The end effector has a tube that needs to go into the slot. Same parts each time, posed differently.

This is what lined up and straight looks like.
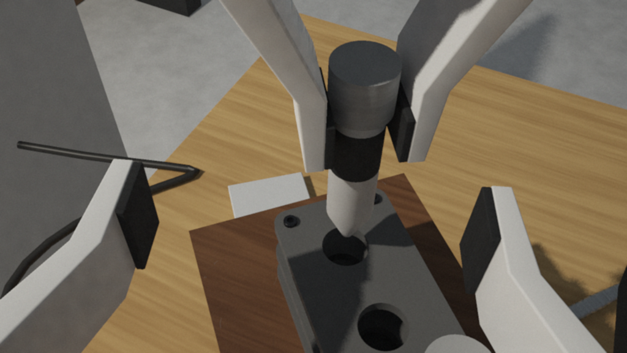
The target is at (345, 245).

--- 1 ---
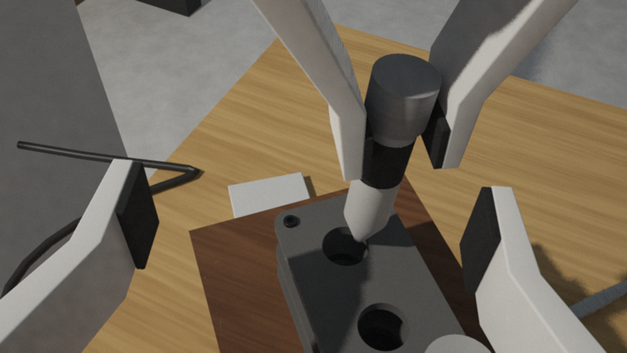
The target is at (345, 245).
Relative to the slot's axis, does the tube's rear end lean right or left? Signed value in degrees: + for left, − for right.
-5.0
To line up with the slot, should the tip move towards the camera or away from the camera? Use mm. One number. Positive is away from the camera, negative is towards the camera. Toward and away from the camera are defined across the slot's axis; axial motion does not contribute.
-2
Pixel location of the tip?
(359, 237)

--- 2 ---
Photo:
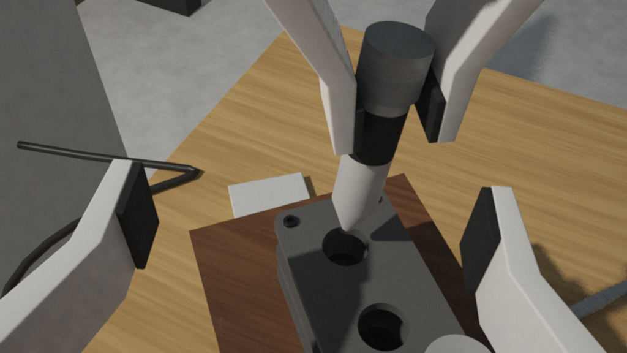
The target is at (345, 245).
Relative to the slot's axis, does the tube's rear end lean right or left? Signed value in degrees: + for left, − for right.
-6.5
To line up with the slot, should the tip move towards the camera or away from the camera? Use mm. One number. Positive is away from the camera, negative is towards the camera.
0
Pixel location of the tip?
(347, 227)

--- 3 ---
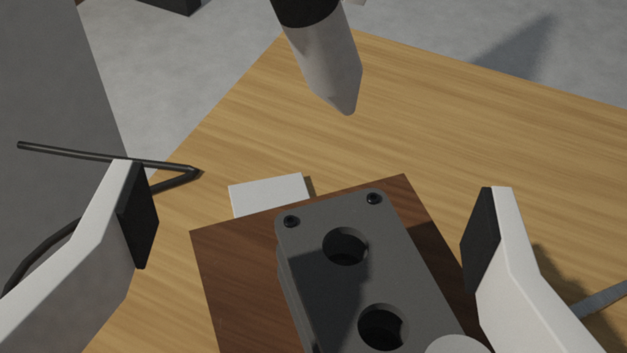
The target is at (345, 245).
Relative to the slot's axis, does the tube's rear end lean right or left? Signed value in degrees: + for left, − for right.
18.8
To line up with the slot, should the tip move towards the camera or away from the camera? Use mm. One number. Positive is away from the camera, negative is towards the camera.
-5
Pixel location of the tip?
(348, 110)

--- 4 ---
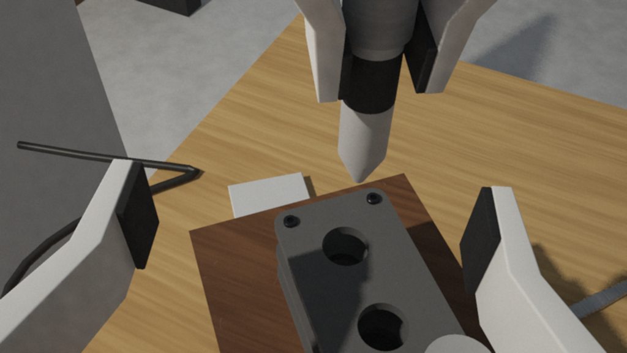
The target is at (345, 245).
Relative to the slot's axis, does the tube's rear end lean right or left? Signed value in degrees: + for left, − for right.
0.0
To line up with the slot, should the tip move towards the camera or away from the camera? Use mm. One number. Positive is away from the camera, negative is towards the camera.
-8
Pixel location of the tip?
(358, 178)

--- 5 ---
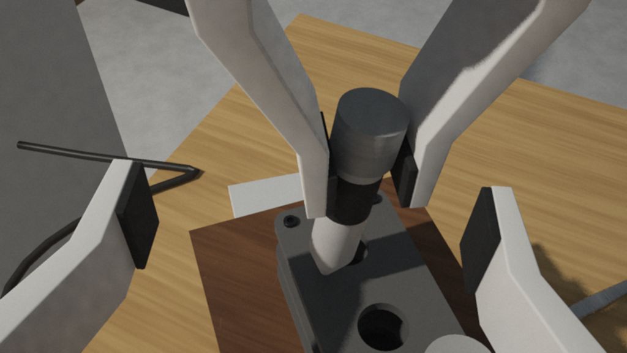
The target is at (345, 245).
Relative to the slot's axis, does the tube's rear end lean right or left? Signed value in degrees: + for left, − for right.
-7.5
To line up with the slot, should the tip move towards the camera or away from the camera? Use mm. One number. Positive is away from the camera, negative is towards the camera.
11
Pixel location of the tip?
(325, 270)

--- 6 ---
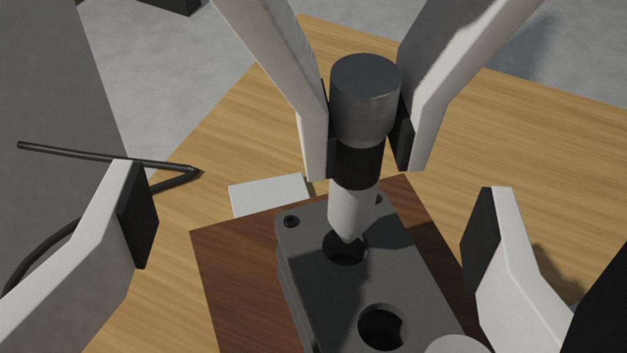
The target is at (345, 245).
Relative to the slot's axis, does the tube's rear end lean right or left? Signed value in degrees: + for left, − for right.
-0.1
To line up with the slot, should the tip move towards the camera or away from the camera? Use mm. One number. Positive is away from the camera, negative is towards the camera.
0
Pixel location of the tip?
(347, 239)

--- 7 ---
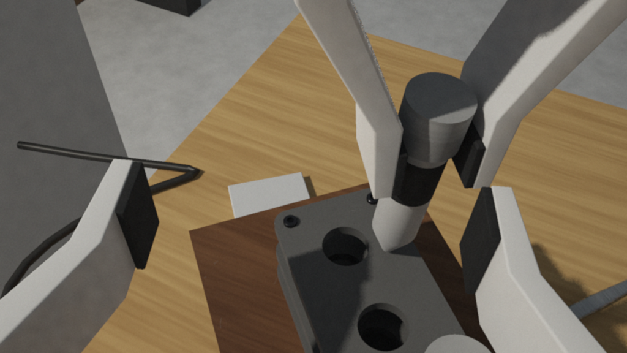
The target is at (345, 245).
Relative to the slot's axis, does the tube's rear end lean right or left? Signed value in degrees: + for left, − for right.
-4.1
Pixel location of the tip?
(387, 247)
